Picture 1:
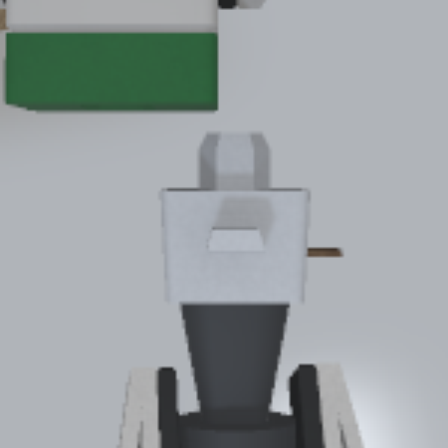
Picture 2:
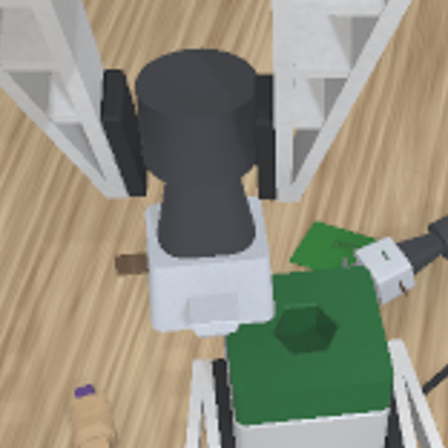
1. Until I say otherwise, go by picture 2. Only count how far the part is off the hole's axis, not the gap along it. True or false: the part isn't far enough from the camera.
True

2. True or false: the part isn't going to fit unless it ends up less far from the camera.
False

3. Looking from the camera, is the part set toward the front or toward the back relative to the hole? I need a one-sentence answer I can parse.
It is set toward the front.

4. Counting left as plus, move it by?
-14 mm

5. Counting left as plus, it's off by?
14 mm
